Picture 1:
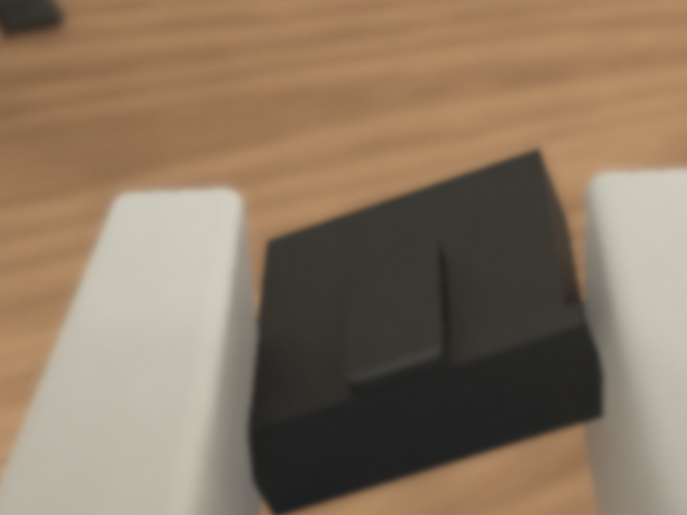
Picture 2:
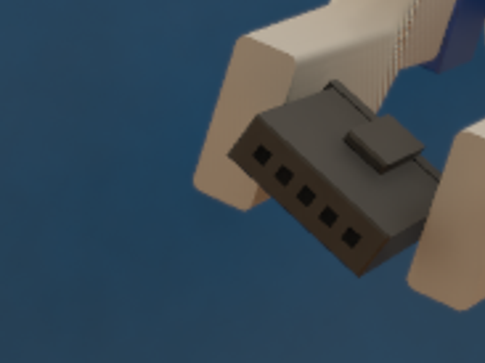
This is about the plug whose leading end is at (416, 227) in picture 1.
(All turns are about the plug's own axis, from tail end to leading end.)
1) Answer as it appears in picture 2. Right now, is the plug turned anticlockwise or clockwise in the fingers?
Clockwise

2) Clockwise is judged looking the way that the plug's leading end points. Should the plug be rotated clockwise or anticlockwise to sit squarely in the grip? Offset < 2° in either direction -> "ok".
Clockwise

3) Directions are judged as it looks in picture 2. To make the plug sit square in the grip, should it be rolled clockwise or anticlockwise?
Anticlockwise

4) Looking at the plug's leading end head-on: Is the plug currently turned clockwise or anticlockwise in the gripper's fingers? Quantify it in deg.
Clockwise, 19°

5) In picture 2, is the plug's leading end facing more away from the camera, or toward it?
Toward
